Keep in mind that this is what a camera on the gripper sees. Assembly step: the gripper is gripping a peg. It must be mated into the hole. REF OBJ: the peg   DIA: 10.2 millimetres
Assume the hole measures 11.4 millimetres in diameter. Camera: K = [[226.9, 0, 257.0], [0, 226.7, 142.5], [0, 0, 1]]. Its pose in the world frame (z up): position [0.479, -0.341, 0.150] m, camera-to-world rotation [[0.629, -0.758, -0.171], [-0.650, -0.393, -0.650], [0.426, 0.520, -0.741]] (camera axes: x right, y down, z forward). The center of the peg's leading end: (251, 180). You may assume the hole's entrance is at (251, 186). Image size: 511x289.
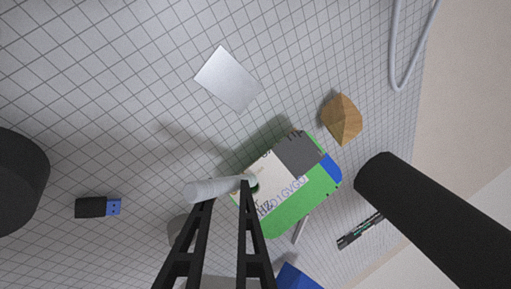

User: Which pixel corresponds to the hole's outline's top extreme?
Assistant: (251, 179)
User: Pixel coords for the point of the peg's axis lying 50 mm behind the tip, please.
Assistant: (217, 187)
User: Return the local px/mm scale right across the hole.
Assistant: 1.3
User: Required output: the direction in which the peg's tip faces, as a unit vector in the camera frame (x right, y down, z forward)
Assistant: [0.36, 0.07, 0.93]
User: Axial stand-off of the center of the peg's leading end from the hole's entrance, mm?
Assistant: Unclear from nearly end-on: probably 0 to 16 mm. A side view would help.
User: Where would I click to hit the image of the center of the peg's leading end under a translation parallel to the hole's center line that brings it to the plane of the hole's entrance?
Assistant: (251, 179)
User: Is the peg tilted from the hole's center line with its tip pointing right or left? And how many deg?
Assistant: right, 19°
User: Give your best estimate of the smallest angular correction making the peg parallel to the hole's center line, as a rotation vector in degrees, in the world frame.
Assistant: [16, 5, -9]
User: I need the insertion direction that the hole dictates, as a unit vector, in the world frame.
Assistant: [-0.17, -0.68, -0.71]
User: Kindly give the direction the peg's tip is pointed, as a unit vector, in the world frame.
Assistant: [0.01, -0.87, -0.50]
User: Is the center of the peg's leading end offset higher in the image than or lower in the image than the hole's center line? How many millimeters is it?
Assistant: higher, 5.3 mm
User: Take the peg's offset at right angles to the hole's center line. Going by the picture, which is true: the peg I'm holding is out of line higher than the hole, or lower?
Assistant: higher
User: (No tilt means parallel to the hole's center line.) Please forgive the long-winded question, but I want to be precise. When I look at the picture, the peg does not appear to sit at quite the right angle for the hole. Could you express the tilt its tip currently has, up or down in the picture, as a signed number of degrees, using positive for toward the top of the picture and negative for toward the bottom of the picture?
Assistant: -3°
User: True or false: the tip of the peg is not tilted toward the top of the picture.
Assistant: True
